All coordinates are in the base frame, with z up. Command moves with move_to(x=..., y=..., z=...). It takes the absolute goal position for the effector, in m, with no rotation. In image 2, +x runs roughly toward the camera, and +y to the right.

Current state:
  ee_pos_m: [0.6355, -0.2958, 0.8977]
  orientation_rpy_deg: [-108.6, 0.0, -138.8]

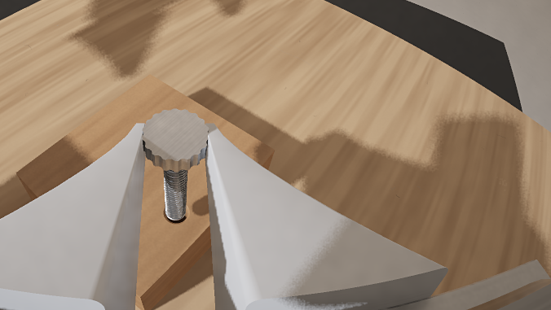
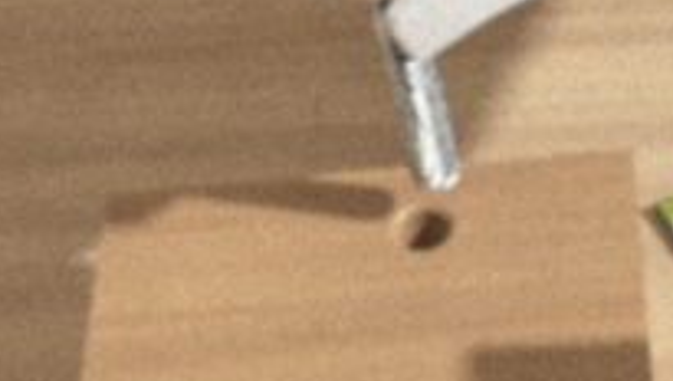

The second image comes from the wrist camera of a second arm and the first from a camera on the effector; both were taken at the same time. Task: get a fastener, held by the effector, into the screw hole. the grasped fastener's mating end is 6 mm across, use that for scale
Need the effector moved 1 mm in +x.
move_to(x=0.6365, y=-0.2958, z=0.8977)

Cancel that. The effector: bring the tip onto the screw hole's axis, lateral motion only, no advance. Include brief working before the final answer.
Now at [0.6355, -0.2958, 0.8977]
Move by [0.0020, -0.0028, 0.0000]
x: 0.6355 + 0.0020 = 0.6375
y: -0.2958 - 0.0028 = -0.2986
z: 0.8977 + 0.0000 = 0.8977
Final answer: move_to(x=0.6375, y=-0.2986, z=0.8977)

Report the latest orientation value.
[-108.6, 0.0, -138.8]
